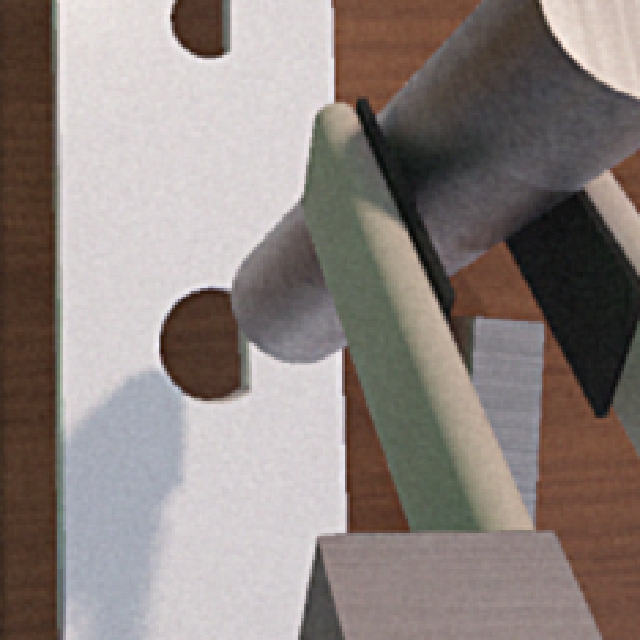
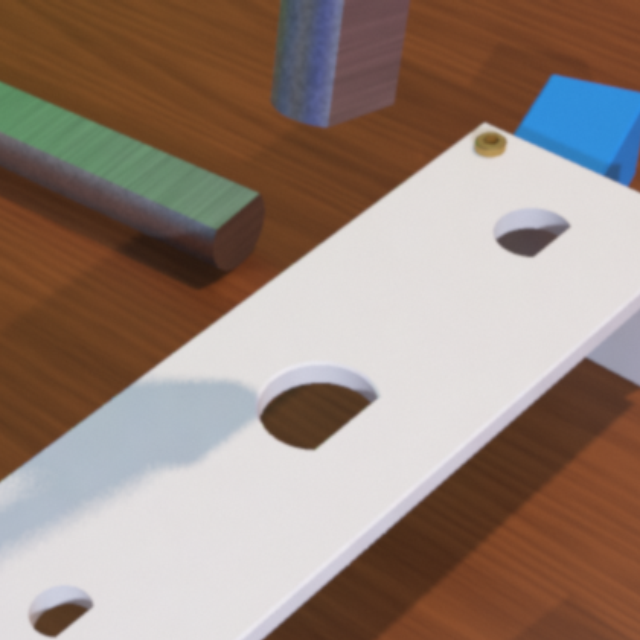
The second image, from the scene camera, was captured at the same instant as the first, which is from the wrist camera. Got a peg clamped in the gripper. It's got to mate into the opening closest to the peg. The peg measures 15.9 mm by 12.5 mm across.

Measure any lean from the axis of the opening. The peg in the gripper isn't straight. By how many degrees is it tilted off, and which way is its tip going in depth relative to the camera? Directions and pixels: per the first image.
5°, tip away from the camera
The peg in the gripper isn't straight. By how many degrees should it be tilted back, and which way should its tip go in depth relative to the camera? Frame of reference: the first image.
5°, tip toward the camera
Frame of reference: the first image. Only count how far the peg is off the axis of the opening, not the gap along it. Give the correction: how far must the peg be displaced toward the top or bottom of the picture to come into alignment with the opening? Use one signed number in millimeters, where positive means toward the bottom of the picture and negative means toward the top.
+7.1 mm
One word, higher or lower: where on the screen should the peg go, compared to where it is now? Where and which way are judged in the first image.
lower
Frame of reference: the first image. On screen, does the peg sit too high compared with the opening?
Yes
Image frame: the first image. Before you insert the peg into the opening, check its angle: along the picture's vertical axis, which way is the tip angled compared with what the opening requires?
Down
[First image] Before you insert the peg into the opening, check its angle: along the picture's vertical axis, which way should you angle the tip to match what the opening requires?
Up
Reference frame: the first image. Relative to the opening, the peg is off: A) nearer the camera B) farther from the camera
A
